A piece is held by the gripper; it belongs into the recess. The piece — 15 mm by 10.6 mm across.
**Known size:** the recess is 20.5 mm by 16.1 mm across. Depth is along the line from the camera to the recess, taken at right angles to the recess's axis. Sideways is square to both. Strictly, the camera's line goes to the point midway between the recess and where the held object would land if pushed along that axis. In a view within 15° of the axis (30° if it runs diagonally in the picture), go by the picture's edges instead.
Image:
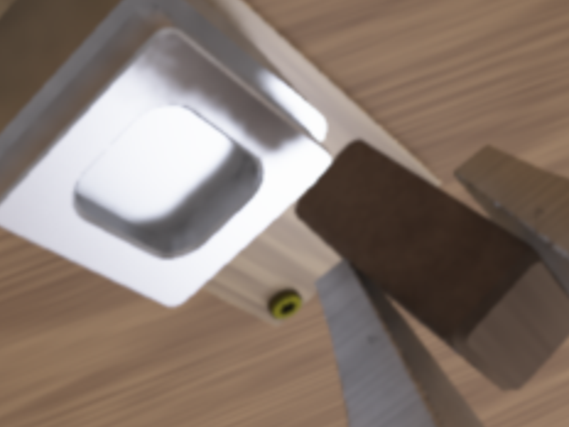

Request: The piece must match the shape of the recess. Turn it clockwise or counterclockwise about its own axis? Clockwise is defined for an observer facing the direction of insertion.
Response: Counterclockwise
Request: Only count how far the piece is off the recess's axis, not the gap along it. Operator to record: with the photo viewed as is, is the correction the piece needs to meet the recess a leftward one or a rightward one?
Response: Leftward
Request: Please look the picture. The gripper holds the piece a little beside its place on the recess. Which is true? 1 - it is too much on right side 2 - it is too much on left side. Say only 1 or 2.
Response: 1
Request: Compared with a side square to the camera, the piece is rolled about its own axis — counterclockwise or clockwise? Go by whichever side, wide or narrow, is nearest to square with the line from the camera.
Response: Clockwise
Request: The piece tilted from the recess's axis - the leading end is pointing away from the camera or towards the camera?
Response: Away
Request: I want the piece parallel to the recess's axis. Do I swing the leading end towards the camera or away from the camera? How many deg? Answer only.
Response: Towards, 4°
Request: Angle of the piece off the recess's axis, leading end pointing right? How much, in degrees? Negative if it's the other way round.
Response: -11
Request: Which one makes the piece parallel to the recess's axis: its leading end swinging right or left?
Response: Right
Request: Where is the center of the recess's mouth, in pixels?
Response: (172, 188)
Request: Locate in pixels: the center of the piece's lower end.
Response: (350, 201)
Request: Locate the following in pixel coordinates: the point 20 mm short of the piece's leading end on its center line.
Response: (499, 309)
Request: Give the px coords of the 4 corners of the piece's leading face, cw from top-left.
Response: (350, 139), (403, 198), (350, 257), (292, 204)
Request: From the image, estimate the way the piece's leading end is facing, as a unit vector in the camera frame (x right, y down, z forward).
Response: [-0.42, -0.42, 0.80]
